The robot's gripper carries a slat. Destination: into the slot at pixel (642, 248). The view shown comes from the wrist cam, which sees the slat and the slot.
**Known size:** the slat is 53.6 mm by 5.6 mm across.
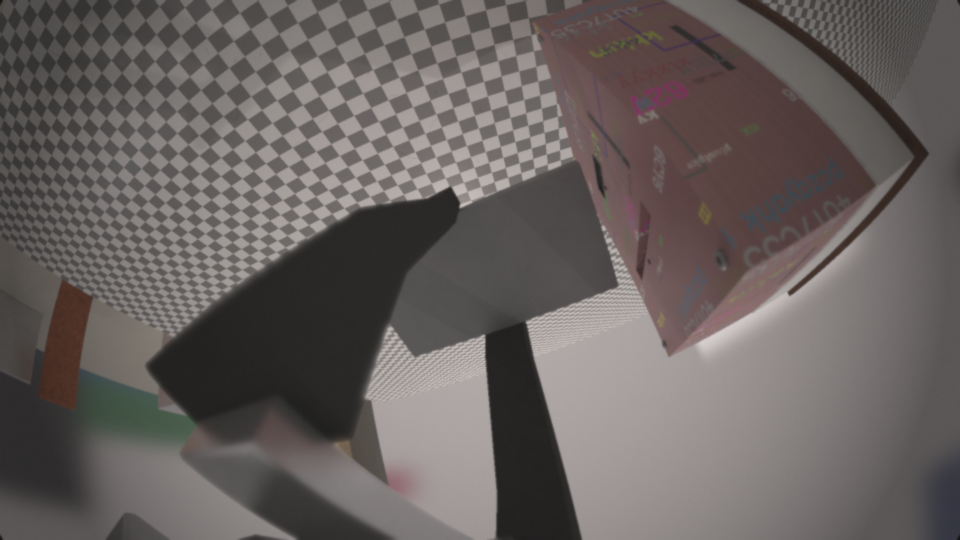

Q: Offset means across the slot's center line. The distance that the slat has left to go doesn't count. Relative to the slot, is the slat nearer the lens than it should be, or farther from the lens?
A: Farther
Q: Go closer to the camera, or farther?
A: Closer.
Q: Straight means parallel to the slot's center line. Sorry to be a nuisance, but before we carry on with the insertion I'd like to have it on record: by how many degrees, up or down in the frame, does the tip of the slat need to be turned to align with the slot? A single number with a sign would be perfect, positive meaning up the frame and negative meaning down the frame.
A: +3.1°
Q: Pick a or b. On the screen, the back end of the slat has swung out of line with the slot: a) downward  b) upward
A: b
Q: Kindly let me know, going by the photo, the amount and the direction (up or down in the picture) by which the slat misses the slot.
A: Up, 13.4 mm
